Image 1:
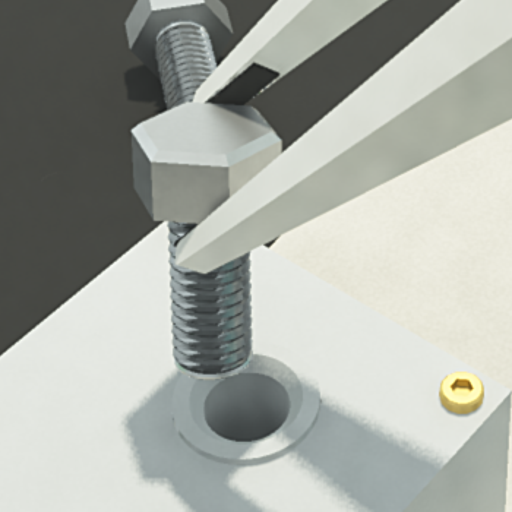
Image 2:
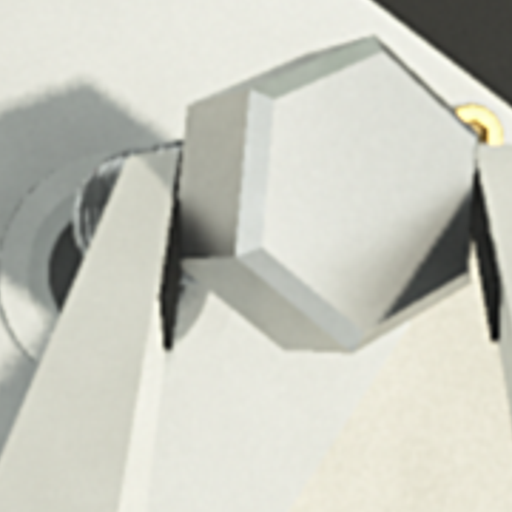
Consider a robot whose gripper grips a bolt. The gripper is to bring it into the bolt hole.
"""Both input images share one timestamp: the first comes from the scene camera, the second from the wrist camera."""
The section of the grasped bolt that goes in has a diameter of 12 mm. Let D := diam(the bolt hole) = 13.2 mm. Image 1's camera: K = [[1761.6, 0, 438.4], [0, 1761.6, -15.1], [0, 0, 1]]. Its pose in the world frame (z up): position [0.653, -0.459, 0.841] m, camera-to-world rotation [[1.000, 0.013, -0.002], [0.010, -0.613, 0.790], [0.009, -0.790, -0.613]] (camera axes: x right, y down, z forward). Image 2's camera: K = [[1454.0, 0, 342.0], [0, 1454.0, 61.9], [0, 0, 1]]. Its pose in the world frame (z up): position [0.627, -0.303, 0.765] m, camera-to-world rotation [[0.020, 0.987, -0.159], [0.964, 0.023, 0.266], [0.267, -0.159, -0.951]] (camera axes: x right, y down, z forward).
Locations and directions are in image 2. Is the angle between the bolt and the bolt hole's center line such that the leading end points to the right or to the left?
left
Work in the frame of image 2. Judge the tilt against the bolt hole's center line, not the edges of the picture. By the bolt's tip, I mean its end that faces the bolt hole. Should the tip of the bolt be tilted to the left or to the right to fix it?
The tip should be tilted to the right.
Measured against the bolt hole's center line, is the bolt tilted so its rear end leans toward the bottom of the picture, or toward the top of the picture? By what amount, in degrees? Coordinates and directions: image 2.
0.0°
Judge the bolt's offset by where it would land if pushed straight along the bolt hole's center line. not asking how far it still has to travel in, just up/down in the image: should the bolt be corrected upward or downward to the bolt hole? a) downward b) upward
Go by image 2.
a
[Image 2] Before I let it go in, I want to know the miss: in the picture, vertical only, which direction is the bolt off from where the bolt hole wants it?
Up
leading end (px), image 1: [213, 359]
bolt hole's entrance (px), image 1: [246, 398]
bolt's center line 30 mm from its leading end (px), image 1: [207, 177]
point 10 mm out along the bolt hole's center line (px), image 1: [242, 354]
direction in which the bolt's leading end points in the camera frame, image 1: [-0.02, 0.94, 0.35]
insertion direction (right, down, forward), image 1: [-0.01, 0.79, 0.61]
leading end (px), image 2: [132, 217]
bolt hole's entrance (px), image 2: [121, 270]
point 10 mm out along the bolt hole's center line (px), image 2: [135, 268]
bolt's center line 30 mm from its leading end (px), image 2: [312, 196]
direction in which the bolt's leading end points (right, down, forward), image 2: [-0.54, 0.14, 0.83]
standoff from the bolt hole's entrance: 9 mm
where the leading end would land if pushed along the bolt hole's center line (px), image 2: [120, 223]
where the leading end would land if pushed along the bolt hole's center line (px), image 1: [217, 398]
